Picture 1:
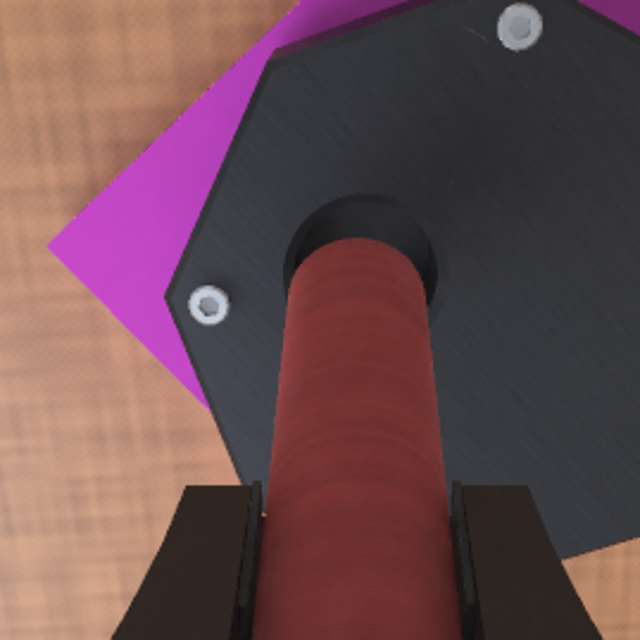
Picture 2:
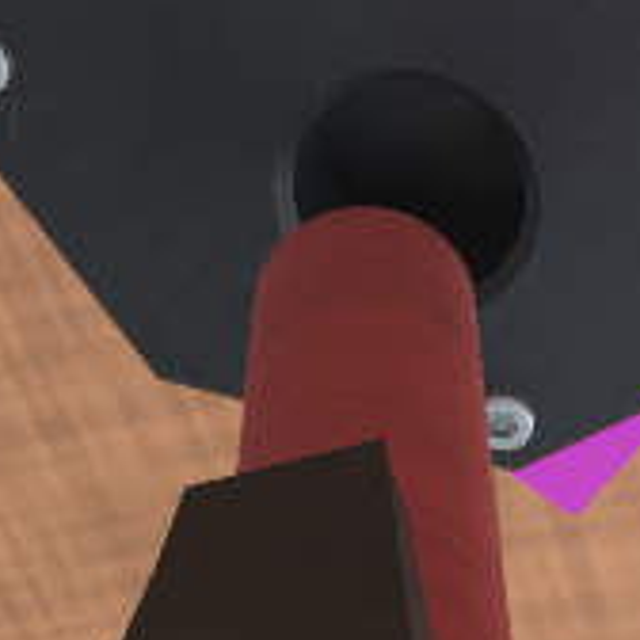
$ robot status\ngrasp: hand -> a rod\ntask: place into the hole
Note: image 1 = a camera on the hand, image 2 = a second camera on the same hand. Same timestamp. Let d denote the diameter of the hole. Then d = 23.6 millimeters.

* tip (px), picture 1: (356, 302)
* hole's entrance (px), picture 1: (365, 277)
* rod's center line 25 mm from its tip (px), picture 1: (356, 388)
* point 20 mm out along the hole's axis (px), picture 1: (369, 311)
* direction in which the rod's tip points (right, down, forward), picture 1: [0.00, -0.58, 0.82]
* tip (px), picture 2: (364, 310)
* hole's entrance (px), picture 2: (405, 201)
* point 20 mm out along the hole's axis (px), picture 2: (368, 294)
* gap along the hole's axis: 0.0194 m
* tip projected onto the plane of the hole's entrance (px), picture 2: (400, 220)
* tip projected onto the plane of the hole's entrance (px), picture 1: (354, 271)
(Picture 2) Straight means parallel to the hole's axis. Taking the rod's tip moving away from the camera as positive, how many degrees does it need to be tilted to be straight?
-5°
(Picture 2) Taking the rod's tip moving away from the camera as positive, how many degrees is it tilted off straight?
5°
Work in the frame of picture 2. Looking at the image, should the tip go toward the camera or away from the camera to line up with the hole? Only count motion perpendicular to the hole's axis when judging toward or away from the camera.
toward
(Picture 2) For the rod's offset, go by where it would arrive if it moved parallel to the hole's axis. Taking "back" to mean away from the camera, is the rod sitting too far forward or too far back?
too far back
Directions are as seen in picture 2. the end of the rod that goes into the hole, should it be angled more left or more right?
right
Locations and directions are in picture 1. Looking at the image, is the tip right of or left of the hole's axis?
left
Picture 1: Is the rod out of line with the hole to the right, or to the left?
left
